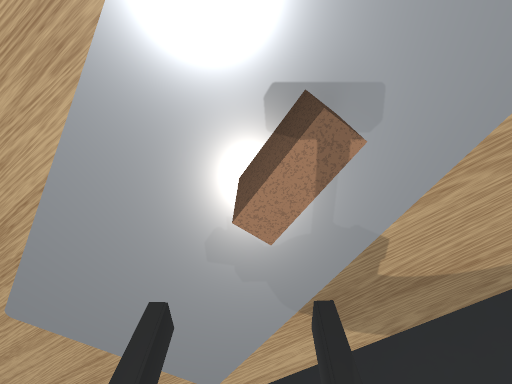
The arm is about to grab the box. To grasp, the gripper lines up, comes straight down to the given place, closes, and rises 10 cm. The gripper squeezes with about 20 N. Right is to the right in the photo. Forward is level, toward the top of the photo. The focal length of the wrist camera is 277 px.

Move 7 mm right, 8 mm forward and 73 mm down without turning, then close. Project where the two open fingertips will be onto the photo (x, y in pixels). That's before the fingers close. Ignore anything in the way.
[212, 208] and [305, 207]

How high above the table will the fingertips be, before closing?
39 mm

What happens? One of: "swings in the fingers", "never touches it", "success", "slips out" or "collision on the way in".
success

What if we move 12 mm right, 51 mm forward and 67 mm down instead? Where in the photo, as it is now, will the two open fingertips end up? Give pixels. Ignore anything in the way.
[215, 147] and [323, 145]

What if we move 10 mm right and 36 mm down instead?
[209, 257] and [320, 255]
